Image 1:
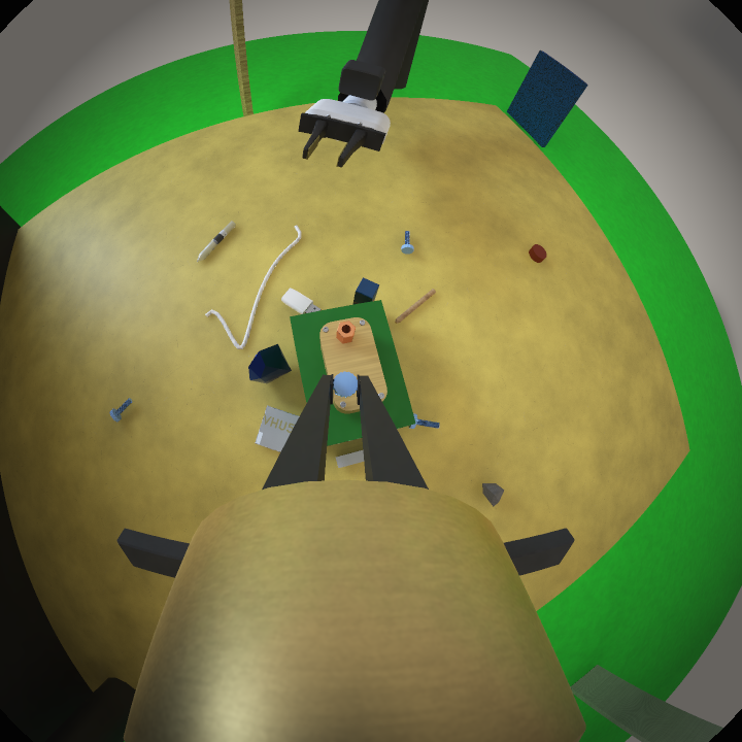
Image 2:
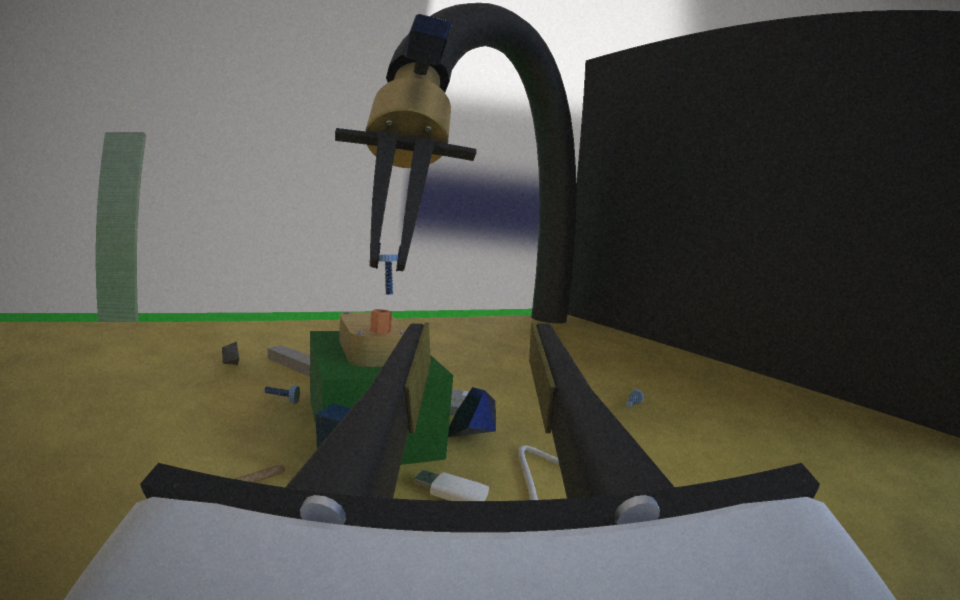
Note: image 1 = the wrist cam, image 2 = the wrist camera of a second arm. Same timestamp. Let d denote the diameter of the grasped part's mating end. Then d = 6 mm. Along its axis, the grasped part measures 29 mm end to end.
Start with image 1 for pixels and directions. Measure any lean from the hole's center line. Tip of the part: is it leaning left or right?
Left.

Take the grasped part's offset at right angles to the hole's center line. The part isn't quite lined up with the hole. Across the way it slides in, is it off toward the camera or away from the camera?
toward

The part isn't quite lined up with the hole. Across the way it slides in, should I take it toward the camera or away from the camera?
away
